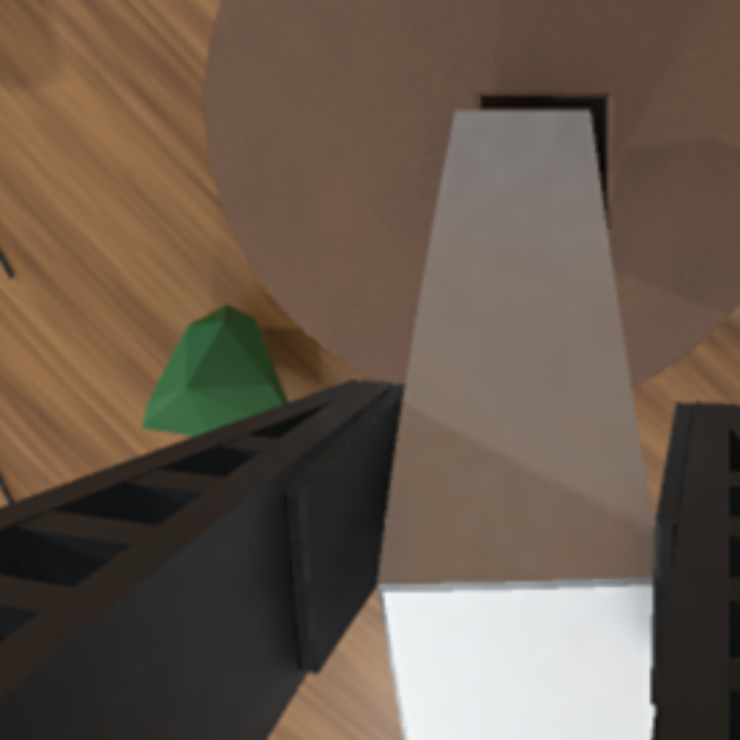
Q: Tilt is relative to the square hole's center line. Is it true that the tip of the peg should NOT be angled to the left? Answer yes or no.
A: yes

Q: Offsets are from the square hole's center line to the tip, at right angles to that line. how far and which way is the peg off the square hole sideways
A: 1.8 mm left

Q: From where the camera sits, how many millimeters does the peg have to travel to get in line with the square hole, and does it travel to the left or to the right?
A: 1.8 mm, to the right

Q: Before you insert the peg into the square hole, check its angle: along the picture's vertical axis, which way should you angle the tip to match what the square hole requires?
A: Down

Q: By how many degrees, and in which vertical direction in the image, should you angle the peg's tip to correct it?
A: 8° down

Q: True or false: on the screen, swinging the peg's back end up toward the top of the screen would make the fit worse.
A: False
